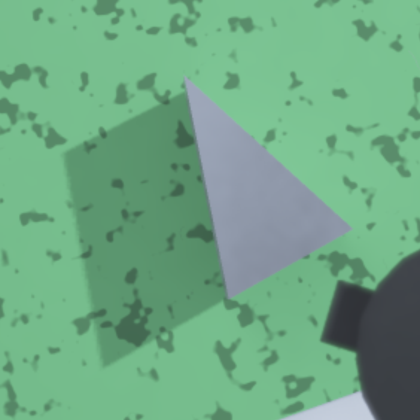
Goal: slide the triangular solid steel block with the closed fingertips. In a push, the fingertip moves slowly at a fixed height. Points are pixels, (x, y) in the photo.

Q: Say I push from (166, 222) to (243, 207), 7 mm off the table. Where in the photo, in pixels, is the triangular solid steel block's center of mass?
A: (252, 203)

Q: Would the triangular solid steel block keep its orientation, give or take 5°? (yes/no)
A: yes
